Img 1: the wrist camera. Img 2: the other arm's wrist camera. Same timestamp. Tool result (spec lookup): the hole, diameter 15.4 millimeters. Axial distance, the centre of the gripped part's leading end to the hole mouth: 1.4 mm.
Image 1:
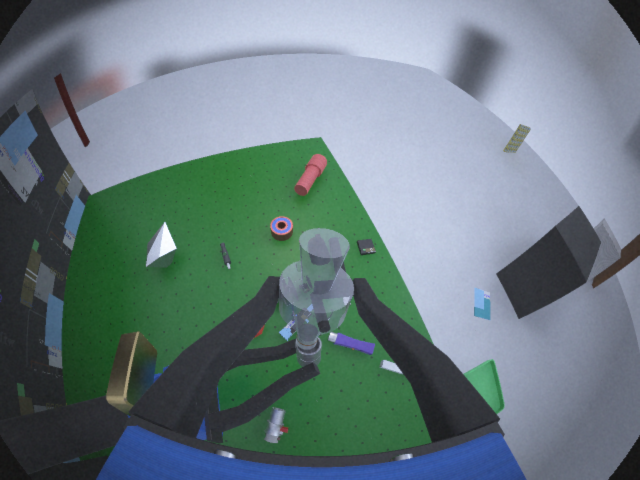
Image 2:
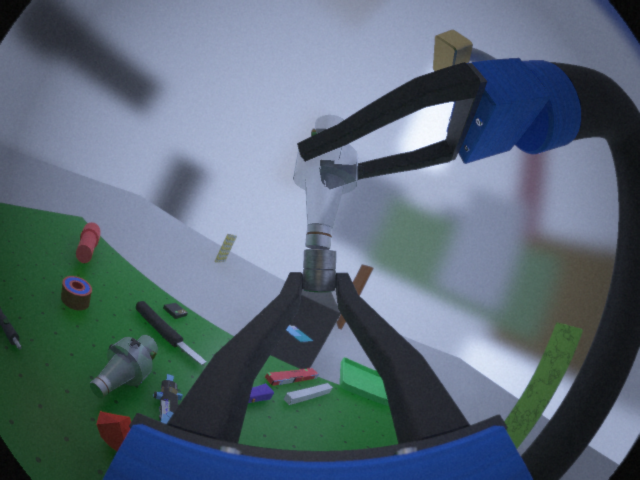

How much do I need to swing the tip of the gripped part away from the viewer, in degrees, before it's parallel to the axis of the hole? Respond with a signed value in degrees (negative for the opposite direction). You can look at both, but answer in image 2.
+5.6
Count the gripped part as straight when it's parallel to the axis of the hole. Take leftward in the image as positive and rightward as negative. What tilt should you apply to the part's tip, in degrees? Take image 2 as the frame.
-3.6°
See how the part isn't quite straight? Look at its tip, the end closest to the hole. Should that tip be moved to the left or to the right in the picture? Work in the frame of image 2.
Right
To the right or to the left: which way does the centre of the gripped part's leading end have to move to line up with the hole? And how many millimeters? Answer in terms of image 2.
right, 1.6 mm
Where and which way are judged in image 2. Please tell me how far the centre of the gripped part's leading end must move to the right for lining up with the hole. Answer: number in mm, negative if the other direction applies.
+1.6
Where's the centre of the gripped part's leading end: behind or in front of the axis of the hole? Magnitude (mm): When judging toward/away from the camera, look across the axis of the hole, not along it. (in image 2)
in front, 1.1 mm
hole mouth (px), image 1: (308, 343)
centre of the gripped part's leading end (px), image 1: (306, 341)
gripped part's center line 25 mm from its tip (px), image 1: (309, 322)
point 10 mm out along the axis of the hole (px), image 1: (308, 336)
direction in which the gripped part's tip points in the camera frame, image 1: [-0.14, 0.82, 0.56]
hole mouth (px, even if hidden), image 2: (320, 250)
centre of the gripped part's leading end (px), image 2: (317, 247)
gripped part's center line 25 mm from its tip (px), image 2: (322, 207)
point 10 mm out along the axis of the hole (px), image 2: (320, 233)
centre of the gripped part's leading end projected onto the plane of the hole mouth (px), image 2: (317, 250)
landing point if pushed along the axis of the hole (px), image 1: (306, 342)
